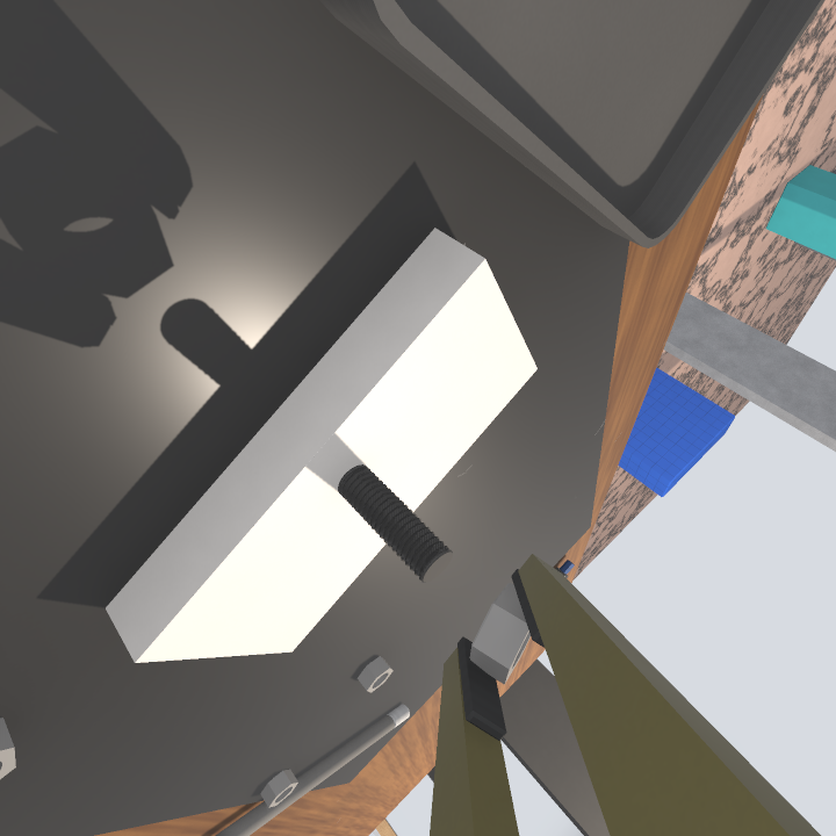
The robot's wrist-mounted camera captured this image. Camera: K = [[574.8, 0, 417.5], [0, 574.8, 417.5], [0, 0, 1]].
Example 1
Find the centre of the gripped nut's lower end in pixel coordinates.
(488, 621)

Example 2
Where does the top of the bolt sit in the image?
(438, 567)

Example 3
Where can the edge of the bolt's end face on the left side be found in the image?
(423, 582)

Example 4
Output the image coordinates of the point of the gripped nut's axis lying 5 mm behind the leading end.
(515, 637)

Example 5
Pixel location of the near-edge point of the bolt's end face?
(433, 562)

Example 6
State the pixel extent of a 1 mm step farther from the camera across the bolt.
1.7

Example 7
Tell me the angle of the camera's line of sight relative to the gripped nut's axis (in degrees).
83

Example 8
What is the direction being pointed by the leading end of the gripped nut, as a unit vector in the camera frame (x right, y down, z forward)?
[-0.83, -0.41, 0.38]

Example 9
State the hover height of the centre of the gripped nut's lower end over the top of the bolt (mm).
12.9

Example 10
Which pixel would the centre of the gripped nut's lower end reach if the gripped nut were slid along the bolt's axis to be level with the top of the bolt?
(437, 568)

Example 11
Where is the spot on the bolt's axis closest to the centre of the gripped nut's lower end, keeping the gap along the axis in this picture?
(489, 620)
